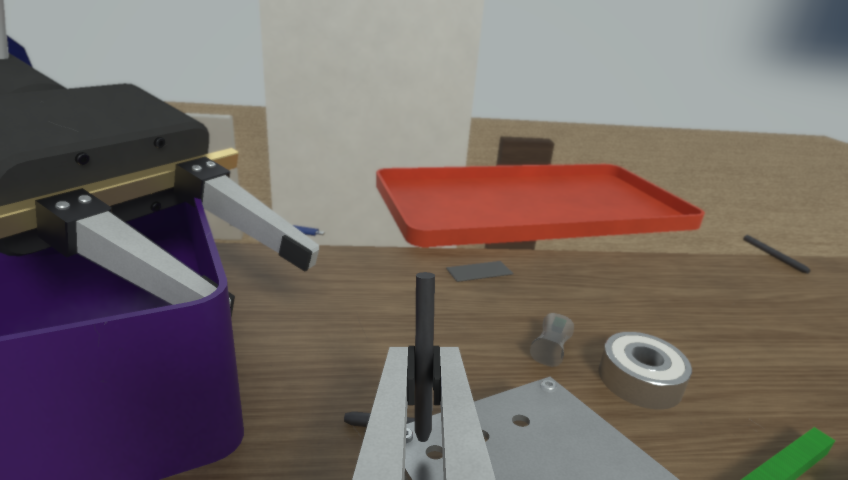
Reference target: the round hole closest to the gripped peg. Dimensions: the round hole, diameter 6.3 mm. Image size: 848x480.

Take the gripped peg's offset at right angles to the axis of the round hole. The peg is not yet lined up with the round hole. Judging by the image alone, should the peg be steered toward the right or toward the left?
Toward the right
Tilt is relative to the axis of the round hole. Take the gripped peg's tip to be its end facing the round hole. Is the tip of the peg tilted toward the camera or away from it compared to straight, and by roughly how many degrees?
Toward the camera, 4°
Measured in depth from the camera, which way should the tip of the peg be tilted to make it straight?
Away from the camera
